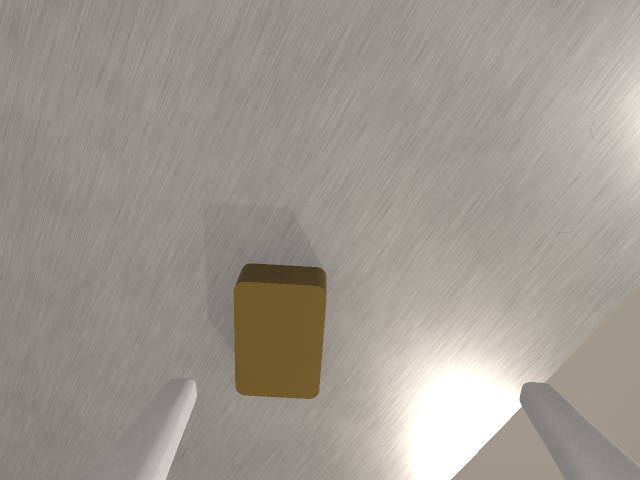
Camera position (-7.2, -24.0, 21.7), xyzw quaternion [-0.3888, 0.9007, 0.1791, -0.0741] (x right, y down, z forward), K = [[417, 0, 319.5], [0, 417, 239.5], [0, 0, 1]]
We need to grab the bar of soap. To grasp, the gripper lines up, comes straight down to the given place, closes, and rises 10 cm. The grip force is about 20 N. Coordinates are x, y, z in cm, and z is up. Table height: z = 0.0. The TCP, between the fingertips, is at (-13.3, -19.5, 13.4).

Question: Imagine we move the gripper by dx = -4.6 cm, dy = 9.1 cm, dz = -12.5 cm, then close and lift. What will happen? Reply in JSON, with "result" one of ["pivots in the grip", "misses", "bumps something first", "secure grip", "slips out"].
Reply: {"result": "secure grip"}
